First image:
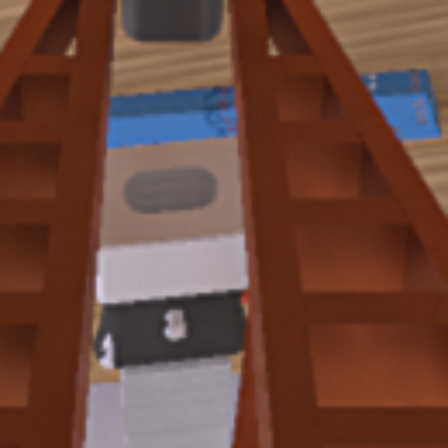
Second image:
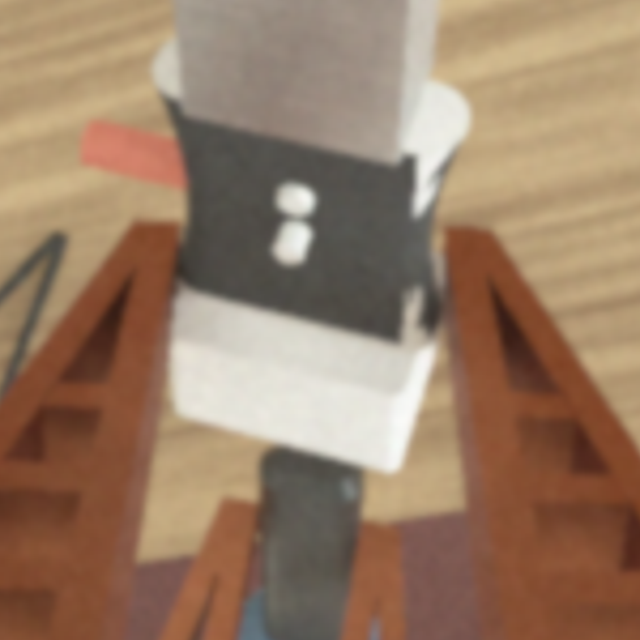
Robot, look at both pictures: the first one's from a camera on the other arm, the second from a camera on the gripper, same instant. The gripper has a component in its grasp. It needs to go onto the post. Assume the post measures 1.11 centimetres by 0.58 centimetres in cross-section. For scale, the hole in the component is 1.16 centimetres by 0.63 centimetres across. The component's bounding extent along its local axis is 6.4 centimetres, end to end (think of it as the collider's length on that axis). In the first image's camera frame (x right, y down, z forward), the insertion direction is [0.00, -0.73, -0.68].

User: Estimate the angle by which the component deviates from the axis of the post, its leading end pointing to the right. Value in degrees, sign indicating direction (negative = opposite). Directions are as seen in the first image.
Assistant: 0
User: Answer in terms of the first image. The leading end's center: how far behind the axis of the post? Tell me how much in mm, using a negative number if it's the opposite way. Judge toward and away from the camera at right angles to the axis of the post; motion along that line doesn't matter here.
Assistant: -4.3
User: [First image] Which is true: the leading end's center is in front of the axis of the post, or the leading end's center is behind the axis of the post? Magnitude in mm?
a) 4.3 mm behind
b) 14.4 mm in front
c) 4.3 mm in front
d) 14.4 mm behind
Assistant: c
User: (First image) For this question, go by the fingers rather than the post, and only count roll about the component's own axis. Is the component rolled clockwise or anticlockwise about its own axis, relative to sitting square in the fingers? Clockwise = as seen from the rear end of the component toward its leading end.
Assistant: Clockwise
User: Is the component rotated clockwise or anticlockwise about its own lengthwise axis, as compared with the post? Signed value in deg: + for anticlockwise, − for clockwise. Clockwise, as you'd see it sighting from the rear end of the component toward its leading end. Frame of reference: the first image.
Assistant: -7
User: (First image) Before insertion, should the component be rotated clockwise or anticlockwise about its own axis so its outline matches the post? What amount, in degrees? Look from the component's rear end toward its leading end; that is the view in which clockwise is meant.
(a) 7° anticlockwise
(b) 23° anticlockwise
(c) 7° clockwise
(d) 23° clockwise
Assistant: a
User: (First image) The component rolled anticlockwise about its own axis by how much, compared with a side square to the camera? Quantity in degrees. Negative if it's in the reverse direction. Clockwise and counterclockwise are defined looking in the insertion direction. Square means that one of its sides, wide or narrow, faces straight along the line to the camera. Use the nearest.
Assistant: -6
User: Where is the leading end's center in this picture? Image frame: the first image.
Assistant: [170, 189]
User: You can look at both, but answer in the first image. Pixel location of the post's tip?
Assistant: [172, 32]
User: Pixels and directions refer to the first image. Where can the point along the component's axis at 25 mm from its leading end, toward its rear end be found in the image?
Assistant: [172, 299]
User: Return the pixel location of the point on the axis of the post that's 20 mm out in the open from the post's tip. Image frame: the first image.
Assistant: [172, 143]
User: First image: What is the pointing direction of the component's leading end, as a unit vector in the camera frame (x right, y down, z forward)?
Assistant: [-0.01, -0.73, -0.68]
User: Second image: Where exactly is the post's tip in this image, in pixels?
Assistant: [311, 465]
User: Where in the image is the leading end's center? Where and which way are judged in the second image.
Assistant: [307, 375]
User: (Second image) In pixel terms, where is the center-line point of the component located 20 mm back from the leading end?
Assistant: [308, 233]
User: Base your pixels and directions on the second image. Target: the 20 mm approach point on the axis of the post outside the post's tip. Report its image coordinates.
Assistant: [314, 355]
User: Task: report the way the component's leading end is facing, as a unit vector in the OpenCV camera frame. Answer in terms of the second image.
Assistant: [0.00, 0.61, 0.80]
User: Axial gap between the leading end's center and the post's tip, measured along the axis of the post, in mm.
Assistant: 23.4 mm
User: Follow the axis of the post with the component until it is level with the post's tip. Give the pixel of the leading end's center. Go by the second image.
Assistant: [305, 502]
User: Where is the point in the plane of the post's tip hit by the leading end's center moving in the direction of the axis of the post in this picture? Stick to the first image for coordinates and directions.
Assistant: [170, 61]
